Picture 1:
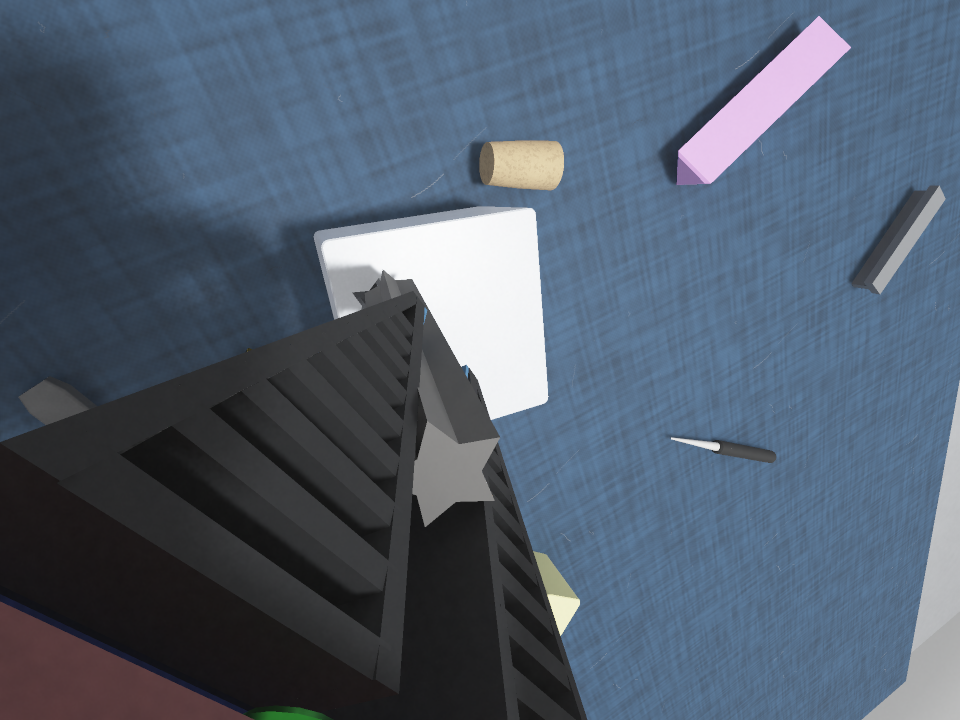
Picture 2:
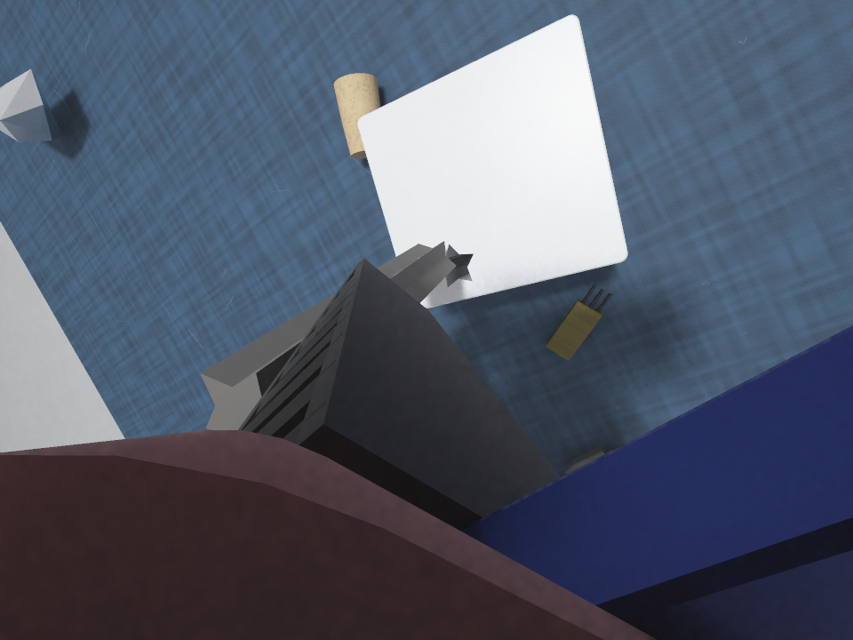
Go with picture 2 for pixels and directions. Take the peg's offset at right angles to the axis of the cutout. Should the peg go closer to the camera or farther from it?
Closer
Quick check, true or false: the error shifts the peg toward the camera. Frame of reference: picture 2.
False
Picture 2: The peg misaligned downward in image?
No
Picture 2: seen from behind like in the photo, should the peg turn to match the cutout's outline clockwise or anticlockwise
clockwise
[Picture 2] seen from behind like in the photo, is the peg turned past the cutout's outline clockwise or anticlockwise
anticlockwise
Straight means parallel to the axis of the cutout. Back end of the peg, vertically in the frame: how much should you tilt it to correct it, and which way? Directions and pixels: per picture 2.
8°, up
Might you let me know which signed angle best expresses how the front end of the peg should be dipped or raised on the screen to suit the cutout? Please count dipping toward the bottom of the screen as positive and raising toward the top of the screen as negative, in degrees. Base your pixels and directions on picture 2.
+8°
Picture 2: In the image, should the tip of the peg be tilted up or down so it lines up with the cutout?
down
